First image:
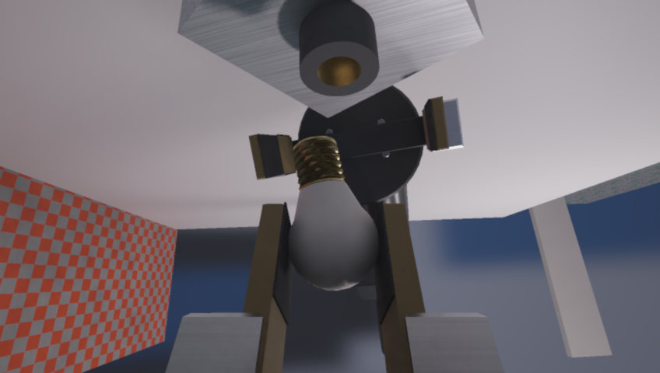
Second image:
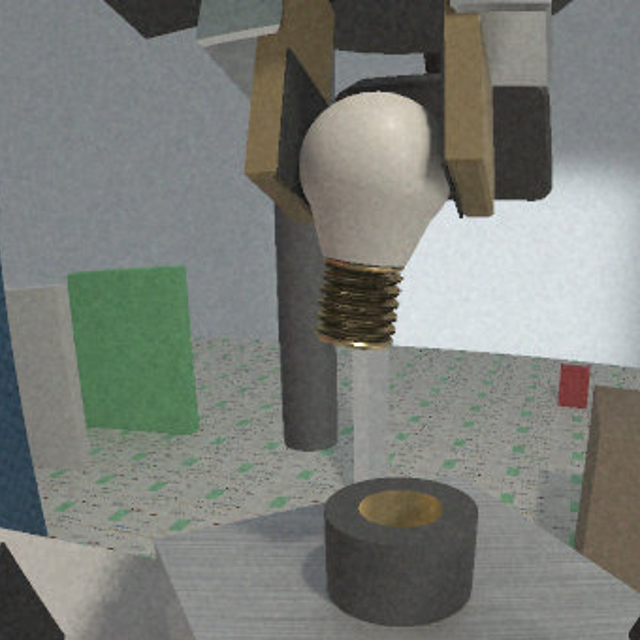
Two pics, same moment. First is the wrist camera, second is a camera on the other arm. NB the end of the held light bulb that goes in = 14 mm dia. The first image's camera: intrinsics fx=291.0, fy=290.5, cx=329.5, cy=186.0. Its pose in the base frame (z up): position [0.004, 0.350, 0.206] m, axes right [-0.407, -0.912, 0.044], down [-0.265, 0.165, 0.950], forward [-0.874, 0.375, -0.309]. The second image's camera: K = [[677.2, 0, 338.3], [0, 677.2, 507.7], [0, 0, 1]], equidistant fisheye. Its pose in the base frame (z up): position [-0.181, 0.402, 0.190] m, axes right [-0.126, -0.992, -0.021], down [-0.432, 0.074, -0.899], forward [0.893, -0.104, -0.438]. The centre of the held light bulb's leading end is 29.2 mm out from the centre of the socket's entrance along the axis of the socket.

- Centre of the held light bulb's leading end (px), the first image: (314, 146)
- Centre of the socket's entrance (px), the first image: (339, 72)
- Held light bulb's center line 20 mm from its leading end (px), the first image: (326, 209)
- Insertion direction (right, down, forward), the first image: [-0.04, -0.95, 0.31]
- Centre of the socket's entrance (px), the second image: (401, 507)
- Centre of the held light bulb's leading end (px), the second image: (353, 339)
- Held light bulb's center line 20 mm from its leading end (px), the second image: (369, 223)
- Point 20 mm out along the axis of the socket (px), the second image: (403, 399)
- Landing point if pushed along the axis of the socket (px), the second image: (355, 495)
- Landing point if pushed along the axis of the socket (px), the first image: (312, 67)
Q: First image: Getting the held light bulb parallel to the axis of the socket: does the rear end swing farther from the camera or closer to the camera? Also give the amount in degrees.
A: 0.0°
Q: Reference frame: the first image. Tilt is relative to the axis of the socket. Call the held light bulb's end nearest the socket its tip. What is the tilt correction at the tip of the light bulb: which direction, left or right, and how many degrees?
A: Right, 8.4°
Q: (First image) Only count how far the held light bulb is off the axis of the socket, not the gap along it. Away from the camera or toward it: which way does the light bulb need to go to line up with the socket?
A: away
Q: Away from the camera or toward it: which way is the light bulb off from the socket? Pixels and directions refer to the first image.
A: toward
